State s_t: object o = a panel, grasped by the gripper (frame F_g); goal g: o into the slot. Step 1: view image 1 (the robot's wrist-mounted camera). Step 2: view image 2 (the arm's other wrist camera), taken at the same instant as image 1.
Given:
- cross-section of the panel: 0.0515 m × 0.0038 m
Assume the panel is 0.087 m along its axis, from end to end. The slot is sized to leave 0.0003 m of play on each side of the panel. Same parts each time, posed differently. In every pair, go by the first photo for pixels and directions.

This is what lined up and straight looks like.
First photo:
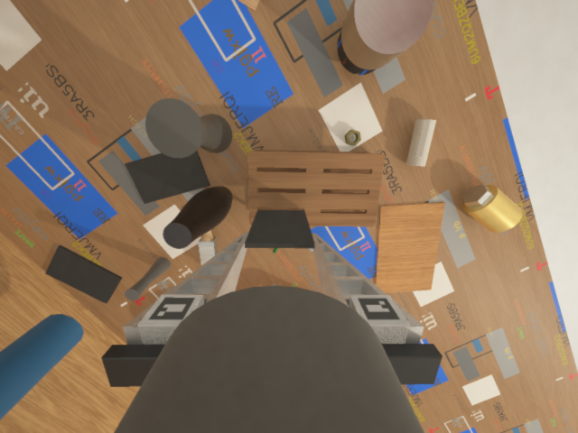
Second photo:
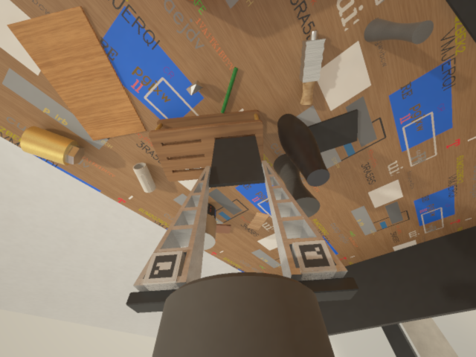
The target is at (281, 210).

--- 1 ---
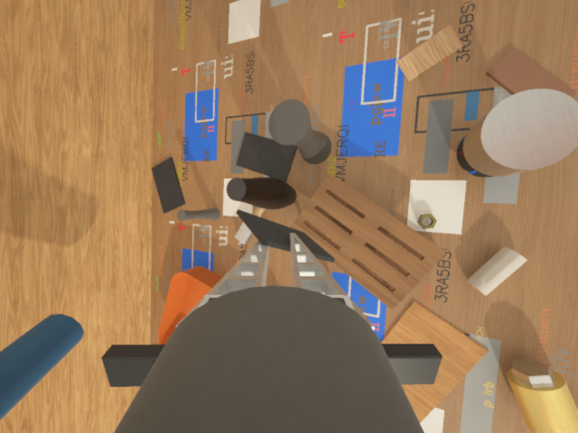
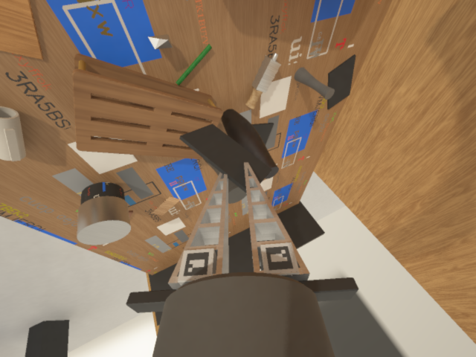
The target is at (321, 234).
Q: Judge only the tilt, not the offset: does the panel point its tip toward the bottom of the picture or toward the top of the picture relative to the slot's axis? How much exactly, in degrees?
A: Down, 18°
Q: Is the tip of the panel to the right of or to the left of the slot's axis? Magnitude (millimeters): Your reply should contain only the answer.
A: Right, 4 mm
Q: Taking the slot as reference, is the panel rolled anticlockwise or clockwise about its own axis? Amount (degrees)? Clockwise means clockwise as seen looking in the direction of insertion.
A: Anticlockwise, 6°
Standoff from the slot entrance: 34 mm

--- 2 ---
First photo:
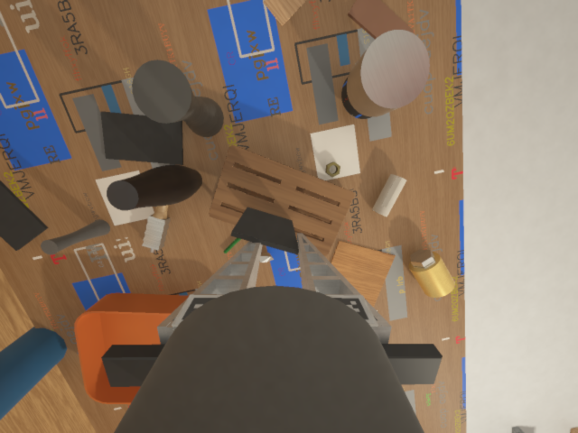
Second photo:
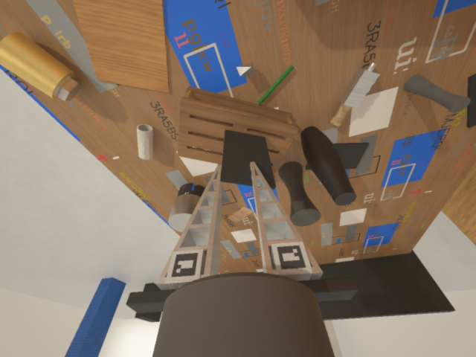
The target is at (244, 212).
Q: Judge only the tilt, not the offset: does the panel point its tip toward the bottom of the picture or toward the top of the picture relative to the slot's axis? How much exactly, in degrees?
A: 0°
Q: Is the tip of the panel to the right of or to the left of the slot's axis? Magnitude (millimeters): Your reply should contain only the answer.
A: Right, 28 mm
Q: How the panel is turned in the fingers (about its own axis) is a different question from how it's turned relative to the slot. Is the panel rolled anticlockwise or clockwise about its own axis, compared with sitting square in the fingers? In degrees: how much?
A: Clockwise, 17°
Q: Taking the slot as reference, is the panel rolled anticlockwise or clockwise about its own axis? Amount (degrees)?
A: Anticlockwise, 3°
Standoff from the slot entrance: 1 mm
